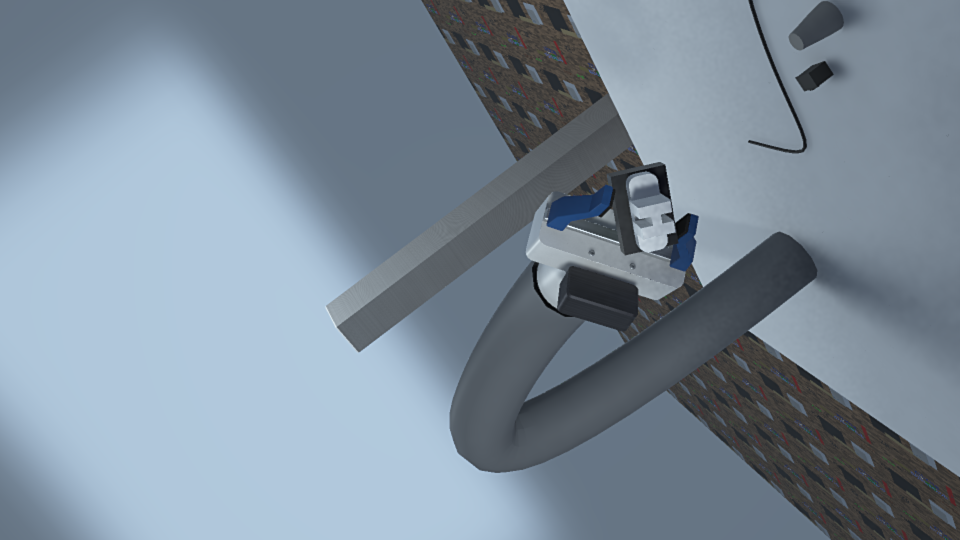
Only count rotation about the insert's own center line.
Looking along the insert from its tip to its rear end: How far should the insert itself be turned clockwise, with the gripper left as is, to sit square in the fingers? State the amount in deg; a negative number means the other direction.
31

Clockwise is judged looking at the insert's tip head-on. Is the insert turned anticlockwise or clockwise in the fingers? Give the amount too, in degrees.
31 degrees anticlockwise
